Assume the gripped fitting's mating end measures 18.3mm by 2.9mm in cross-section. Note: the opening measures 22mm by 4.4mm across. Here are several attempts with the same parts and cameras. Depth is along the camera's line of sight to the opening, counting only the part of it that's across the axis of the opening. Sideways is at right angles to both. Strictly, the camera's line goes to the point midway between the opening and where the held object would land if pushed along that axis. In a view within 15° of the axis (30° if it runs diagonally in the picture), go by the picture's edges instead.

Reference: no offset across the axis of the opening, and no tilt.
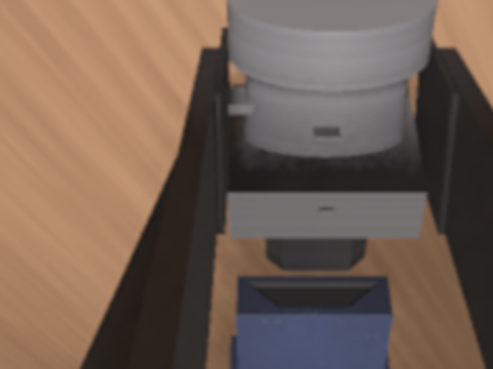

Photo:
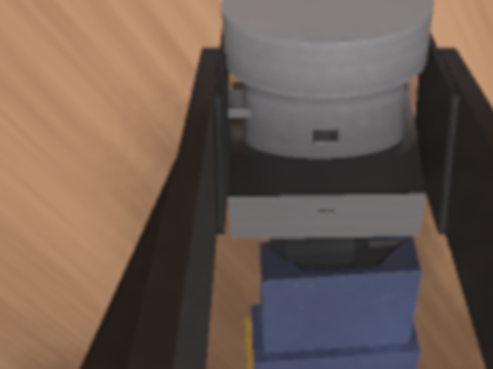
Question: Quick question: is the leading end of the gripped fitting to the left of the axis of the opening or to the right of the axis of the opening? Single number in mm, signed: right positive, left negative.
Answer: -3.7
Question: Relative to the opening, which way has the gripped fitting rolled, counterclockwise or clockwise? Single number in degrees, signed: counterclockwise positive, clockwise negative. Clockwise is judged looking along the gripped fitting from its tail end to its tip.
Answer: -4
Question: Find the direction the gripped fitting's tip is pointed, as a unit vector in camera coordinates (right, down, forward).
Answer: [0.03, 0.69, 0.72]
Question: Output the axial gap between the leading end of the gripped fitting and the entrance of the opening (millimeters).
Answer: 0.3

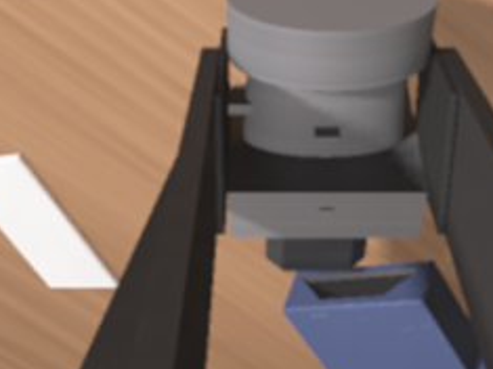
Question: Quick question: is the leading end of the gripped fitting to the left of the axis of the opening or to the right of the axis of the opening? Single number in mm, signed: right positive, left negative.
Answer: -3.9
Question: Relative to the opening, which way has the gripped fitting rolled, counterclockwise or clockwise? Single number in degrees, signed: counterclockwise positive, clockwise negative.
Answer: +19
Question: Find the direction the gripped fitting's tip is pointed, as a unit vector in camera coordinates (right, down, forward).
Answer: [0.00, 0.73, 0.68]
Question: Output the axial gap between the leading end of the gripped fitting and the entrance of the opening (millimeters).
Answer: 6.3

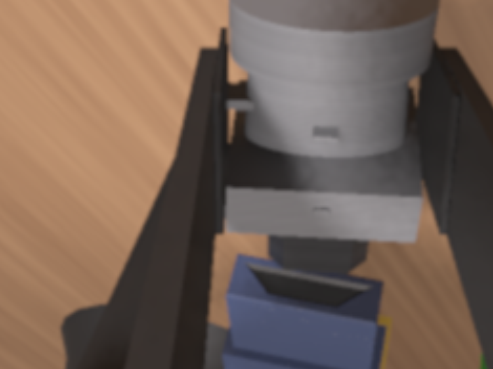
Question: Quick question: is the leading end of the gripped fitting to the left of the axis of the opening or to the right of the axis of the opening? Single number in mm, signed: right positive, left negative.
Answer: +2.1
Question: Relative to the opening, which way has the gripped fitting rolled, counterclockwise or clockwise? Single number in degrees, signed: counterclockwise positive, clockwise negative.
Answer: +9
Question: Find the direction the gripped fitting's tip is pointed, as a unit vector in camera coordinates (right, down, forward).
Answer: [0.00, 0.73, 0.68]
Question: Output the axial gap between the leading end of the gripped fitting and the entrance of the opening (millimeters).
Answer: 10.1

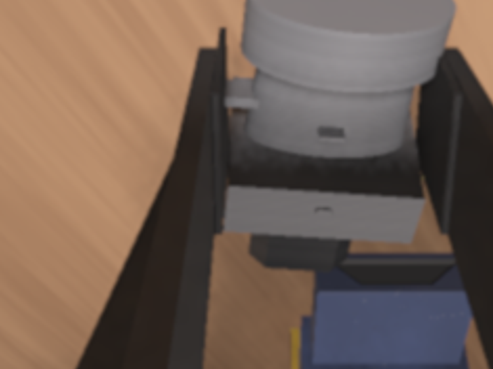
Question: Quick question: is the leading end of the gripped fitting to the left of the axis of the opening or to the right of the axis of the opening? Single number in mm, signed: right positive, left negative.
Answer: -17.9
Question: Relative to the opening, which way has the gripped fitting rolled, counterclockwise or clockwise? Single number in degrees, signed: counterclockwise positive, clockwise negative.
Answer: 0
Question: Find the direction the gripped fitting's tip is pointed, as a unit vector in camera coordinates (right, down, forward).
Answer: [-0.10, 0.72, 0.68]
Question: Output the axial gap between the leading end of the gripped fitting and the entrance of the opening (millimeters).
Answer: 2.9

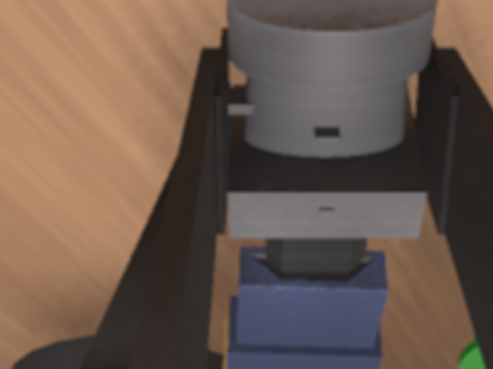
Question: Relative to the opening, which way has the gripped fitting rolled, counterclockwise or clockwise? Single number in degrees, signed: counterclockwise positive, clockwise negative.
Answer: +1
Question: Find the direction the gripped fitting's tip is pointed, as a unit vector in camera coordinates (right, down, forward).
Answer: [0.00, 0.73, 0.68]
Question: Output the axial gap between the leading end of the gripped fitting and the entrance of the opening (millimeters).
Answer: 11.5

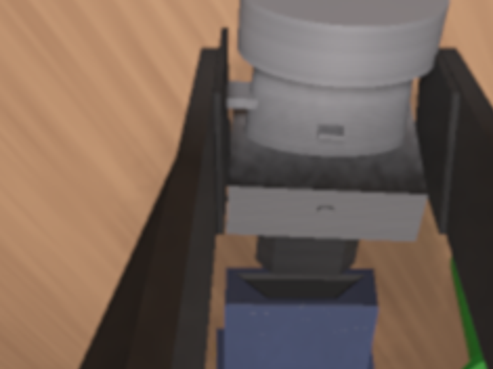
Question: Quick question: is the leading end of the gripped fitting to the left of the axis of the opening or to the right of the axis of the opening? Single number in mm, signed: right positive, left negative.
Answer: +0.5
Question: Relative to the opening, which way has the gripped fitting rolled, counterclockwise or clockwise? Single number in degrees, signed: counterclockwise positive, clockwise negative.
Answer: -1
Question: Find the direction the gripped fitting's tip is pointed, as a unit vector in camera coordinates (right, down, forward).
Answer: [-0.06, 0.75, 0.66]
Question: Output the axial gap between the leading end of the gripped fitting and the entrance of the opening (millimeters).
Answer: 10.0

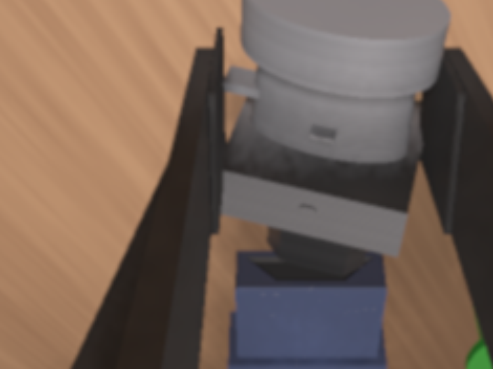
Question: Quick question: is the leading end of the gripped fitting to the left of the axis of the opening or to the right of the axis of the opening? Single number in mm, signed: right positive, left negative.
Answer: +0.3
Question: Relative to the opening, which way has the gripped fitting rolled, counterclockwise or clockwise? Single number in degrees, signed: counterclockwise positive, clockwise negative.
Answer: -16
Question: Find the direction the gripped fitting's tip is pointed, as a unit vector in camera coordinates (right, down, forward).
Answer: [-0.04, 0.71, 0.70]
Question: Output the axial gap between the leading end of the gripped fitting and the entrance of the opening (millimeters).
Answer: 9.4
